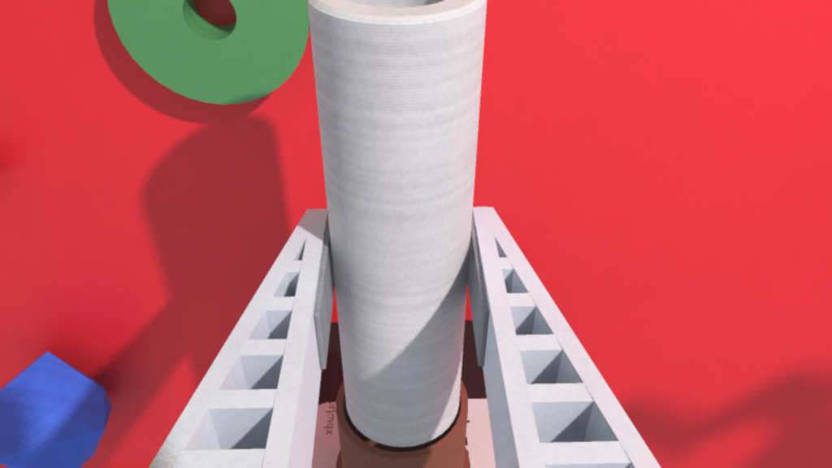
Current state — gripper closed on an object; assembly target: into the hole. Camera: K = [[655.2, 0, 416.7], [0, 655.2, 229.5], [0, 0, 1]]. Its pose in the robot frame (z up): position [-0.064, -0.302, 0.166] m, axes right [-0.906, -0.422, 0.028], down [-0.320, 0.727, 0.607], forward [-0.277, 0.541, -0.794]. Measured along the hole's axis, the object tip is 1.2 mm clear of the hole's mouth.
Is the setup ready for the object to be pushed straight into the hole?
Yes. It's lined up and straight, so slide it straight in.
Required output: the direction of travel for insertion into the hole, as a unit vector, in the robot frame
[-0.42, 0.91, 0.00]
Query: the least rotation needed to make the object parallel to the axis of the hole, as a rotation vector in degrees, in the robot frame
[0, 0, 0]
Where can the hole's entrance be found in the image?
[402, 400]
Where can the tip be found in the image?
[402, 397]
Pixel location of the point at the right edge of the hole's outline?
[460, 399]
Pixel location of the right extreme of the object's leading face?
[458, 396]
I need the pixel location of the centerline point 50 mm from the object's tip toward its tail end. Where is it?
[400, 238]
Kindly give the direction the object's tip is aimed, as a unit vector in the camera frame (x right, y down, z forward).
[0.00, 0.79, 0.61]
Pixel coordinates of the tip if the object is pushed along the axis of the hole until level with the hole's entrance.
[402, 400]
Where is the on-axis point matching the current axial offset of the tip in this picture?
[402, 397]
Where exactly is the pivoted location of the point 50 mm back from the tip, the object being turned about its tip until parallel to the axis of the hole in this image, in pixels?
[400, 238]
